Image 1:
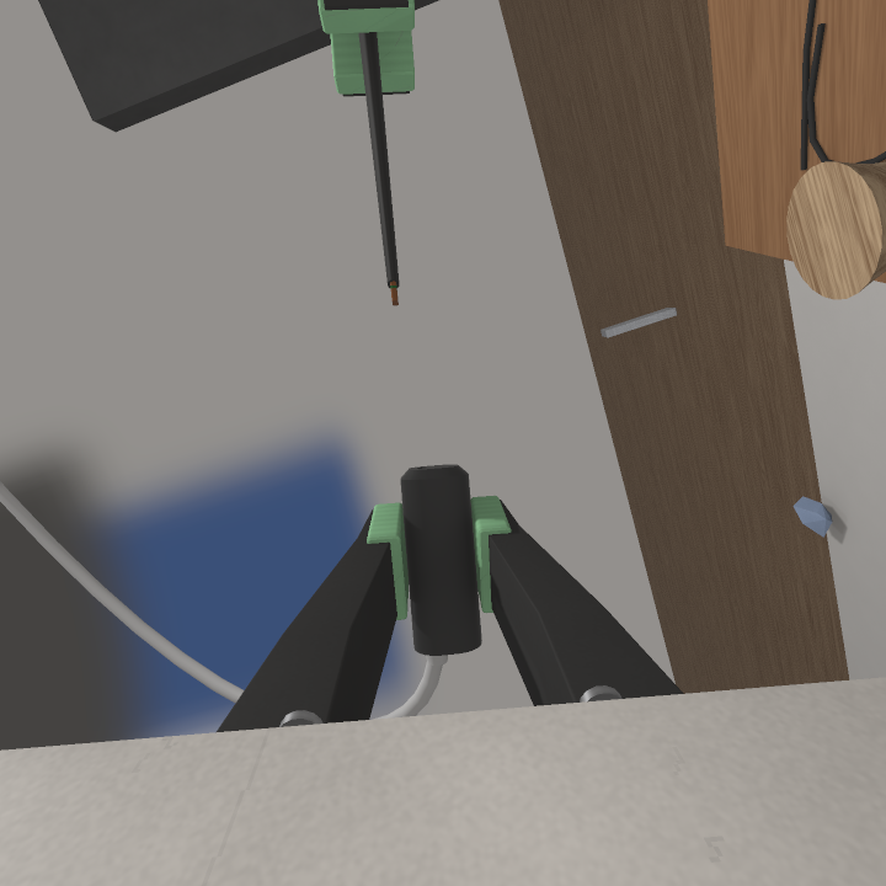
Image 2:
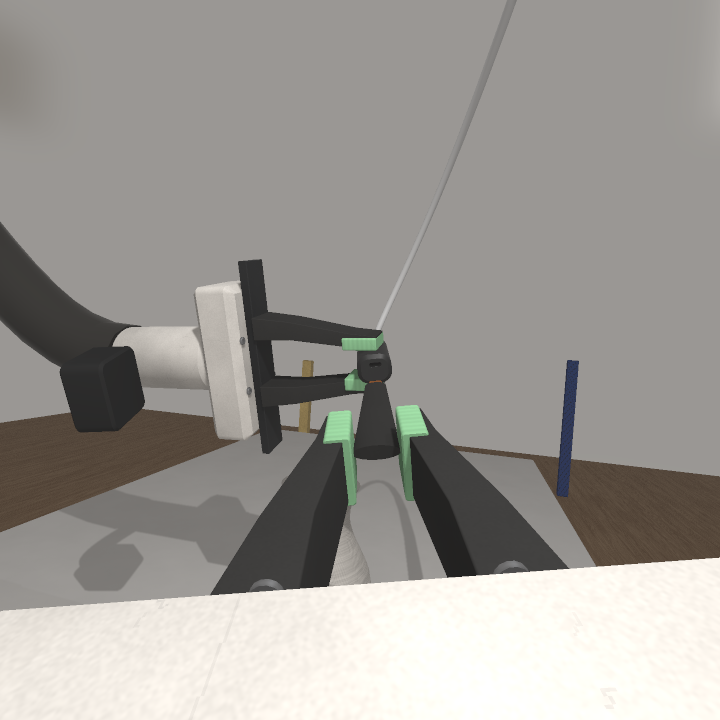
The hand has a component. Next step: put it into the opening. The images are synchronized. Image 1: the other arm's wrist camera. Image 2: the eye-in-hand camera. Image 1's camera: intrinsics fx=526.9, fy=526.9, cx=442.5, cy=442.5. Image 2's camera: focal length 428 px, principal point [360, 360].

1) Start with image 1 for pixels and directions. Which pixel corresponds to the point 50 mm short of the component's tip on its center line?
[375, 113]

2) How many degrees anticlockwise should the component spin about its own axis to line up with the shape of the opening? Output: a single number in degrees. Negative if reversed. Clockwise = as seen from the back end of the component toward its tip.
0

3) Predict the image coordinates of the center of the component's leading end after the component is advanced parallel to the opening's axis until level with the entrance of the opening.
[408, 469]

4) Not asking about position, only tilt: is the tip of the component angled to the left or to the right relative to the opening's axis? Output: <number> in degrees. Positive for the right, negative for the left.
1

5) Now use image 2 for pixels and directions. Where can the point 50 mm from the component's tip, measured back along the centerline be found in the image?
[376, 420]

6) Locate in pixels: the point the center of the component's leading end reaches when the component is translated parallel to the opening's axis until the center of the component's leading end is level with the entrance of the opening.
[372, 359]

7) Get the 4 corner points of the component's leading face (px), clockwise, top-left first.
[368, 381], [381, 380], [381, 383], [369, 384]

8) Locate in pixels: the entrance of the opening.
[375, 364]

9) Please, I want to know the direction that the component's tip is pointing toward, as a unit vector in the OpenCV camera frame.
[0.03, -0.24, 0.97]

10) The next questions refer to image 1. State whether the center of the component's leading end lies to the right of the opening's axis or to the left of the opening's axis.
left

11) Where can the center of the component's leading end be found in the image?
[395, 303]

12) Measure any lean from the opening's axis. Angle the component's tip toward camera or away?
toward

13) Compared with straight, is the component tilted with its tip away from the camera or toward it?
It's tilted with its tip away from the camera.

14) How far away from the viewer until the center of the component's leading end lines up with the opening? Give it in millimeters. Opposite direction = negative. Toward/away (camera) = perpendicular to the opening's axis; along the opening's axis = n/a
1.3

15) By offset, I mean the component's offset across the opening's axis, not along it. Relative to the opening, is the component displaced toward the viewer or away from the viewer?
Toward the viewer

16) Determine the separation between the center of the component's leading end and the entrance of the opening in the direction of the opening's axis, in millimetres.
44.6 mm

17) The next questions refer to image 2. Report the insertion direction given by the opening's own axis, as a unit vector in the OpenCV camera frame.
[0.00, -0.26, 0.97]

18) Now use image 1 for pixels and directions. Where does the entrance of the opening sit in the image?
[422, 467]

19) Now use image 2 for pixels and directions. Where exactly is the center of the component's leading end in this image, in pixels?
[375, 382]

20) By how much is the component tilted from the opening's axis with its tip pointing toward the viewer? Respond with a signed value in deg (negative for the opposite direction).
-1

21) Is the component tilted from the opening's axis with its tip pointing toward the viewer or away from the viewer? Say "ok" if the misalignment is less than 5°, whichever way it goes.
ok
